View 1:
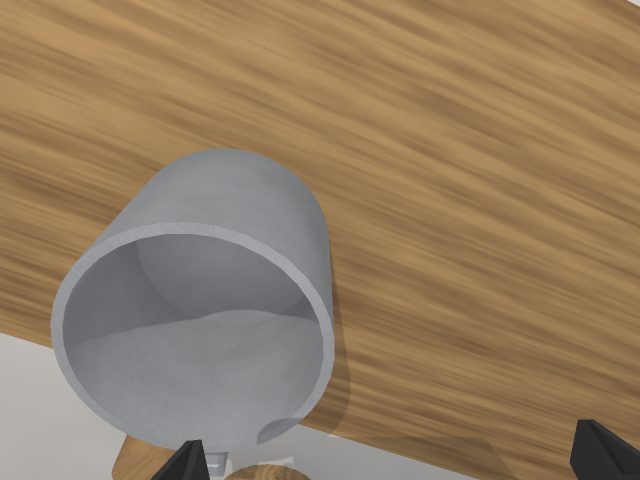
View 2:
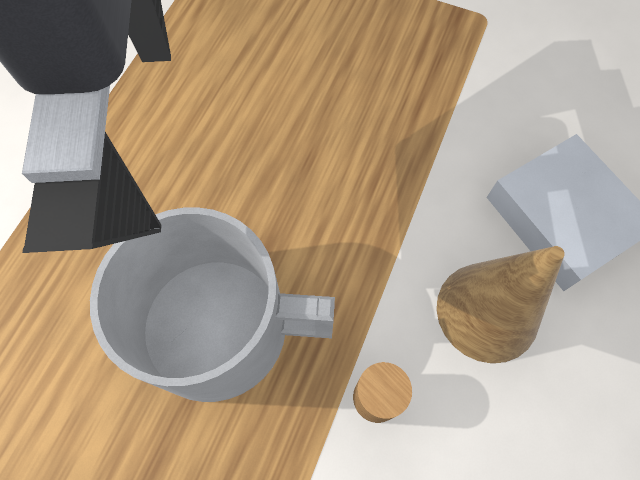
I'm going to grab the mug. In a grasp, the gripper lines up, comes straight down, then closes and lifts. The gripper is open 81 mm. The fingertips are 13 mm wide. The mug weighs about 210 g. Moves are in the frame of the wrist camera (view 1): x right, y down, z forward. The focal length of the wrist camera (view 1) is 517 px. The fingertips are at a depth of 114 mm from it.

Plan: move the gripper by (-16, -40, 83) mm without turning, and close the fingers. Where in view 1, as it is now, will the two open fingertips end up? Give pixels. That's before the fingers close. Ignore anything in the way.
(213, 263) and (425, 250)

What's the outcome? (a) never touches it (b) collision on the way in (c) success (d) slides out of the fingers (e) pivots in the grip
c
